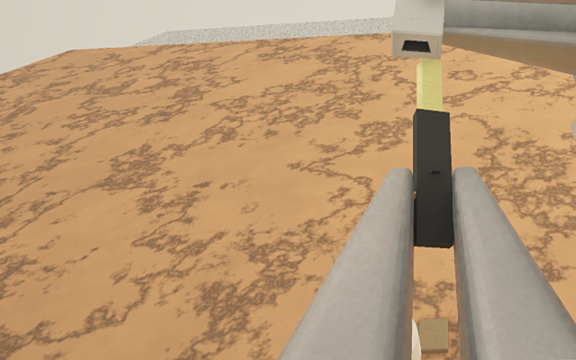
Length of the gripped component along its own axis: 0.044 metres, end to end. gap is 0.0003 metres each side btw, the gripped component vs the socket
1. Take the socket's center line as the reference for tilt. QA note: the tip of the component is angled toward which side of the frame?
Left

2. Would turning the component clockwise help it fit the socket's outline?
No.

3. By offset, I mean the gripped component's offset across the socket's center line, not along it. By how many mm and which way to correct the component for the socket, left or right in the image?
3.7 mm left

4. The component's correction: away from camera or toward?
Toward the camera.

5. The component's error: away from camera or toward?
Away from the camera.

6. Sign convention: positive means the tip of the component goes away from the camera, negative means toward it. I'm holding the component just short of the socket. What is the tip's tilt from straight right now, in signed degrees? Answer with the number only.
-8
